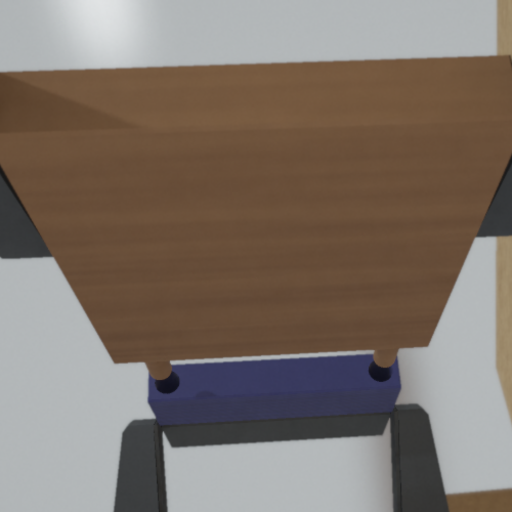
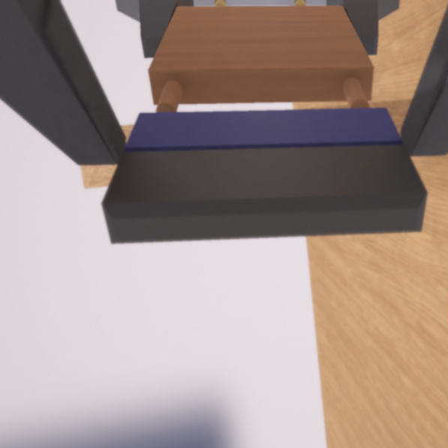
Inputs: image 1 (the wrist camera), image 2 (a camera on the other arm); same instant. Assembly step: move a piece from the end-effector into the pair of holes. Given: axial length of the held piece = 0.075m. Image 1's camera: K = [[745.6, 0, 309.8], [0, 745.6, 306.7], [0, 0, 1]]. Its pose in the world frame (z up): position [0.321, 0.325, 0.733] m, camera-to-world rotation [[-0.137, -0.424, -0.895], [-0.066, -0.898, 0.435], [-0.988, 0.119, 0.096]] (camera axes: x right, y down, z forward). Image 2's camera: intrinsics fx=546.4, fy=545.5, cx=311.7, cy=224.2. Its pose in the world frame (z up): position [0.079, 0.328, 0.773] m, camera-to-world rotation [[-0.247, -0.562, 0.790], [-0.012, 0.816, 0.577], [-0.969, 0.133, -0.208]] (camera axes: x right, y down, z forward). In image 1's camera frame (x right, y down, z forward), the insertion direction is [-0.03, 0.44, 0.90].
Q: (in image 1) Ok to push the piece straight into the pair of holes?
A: Yes. It's lined up and straight, so slide it straight in.
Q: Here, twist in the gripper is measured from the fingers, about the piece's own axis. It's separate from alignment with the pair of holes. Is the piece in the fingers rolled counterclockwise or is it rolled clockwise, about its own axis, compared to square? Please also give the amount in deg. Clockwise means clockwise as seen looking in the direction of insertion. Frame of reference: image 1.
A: 0°
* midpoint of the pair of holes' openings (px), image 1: x=274, y=376
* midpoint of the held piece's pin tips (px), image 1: x=273, y=364
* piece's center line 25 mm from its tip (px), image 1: x=270, y=307
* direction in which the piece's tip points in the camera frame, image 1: [-0.03, 0.44, 0.90]
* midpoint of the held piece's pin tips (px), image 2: x=264, y=111
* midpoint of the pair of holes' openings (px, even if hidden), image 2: x=265, y=126
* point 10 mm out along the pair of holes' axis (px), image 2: x=264, y=107
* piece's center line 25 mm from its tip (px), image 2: x=262, y=71
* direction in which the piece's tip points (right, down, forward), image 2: [0.09, 0.58, -0.81]
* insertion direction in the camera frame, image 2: [0.09, 0.58, -0.81]
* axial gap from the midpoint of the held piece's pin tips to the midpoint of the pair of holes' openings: 7.1 mm
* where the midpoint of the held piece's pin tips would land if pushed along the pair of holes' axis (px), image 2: x=264, y=125
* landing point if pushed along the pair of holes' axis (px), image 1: x=274, y=377
